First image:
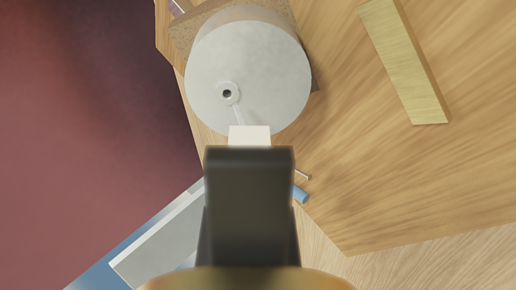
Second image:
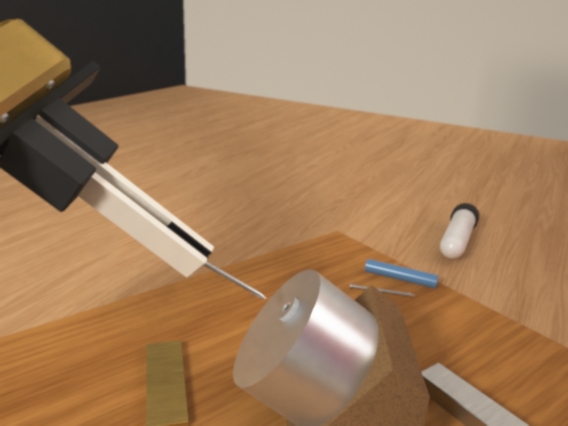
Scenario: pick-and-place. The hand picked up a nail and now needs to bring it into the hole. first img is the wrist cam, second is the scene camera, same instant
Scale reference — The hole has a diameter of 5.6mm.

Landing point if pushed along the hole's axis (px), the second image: (281, 310)
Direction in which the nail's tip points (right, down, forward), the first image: [-0.21, -0.51, 0.84]
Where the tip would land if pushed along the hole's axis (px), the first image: (234, 94)

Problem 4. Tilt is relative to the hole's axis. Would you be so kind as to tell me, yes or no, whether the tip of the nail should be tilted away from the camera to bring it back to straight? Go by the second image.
Yes
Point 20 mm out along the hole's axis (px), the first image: (226, 108)
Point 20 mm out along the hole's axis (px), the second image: (258, 286)
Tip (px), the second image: (266, 298)

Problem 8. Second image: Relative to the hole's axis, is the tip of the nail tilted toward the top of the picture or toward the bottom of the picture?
Up

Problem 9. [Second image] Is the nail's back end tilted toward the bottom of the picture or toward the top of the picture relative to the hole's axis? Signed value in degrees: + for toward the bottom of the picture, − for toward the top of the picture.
6

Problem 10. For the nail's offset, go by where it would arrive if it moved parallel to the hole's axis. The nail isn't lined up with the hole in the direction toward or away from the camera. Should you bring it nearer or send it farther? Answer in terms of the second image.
Nearer

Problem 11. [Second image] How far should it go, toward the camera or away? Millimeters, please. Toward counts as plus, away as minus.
+3.4 mm
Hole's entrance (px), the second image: (286, 307)
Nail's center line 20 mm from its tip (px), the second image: (234, 280)
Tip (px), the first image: (234, 102)
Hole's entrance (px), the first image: (227, 94)
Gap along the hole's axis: 11.3 mm

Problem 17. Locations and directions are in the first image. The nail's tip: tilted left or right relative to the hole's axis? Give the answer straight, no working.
Left

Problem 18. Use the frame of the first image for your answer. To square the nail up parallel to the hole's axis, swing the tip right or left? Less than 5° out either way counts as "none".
Right

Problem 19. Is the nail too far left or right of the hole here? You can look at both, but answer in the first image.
right

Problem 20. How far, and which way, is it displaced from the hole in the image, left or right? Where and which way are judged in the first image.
4.3 mm right
